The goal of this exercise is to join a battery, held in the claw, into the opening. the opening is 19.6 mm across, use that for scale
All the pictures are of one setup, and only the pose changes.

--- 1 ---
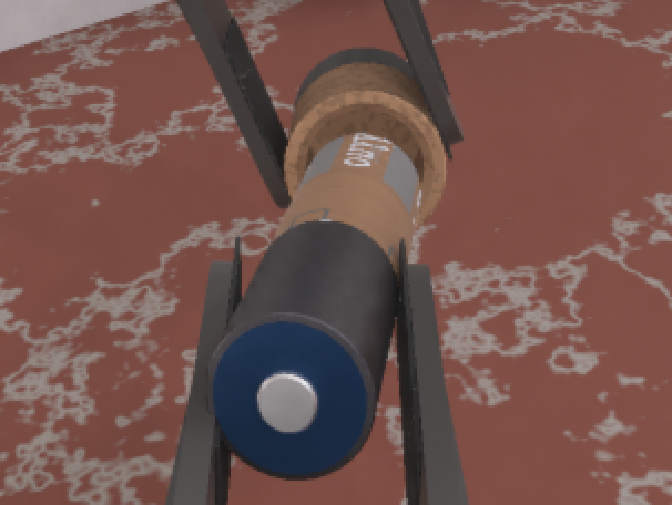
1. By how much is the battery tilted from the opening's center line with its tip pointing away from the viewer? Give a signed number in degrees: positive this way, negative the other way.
+2
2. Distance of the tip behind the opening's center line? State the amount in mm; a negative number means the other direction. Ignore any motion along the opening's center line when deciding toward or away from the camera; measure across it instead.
0.0
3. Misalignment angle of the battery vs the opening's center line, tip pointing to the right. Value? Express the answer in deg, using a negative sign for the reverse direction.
+7
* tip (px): [363, 189]

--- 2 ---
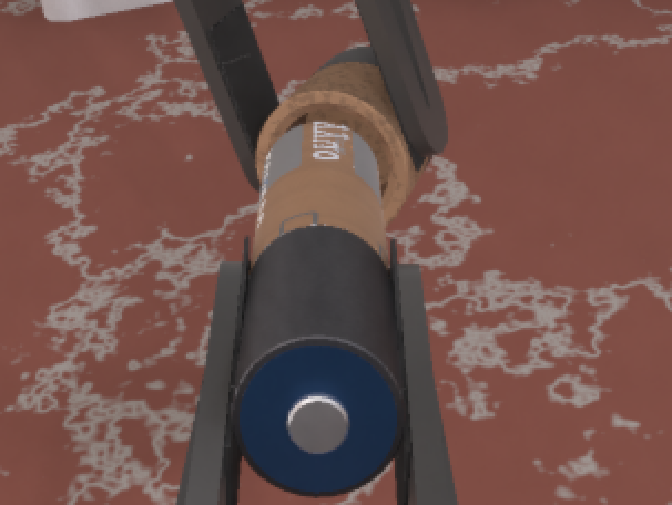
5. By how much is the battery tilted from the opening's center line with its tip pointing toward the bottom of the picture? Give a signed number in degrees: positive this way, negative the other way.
0
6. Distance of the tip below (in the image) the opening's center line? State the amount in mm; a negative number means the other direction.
-3.3
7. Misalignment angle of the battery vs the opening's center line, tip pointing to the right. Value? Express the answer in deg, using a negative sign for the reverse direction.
-17
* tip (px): [320, 176]

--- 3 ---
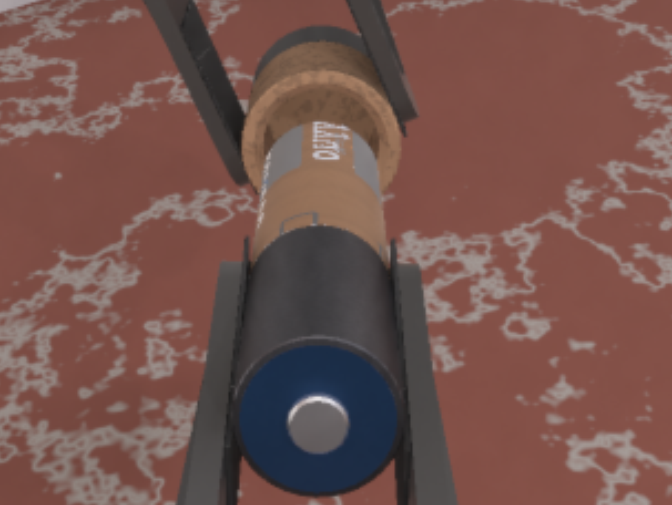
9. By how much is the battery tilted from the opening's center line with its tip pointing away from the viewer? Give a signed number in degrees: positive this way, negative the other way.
0
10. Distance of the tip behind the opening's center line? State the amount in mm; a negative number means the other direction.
0.0
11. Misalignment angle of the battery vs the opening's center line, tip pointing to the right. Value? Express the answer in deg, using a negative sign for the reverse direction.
0
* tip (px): [320, 176]

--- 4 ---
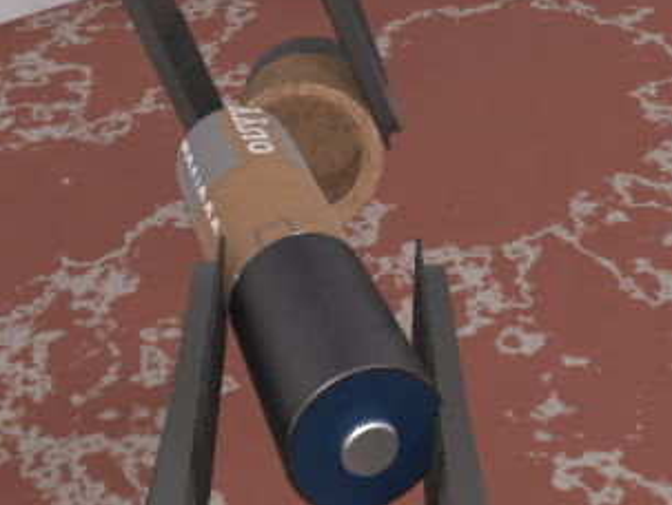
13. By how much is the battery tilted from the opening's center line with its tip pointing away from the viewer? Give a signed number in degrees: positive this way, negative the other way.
-2
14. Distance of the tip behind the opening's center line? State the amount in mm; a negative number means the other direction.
-3.1
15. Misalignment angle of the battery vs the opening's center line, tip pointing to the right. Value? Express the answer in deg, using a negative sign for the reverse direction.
-20
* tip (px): [234, 159]
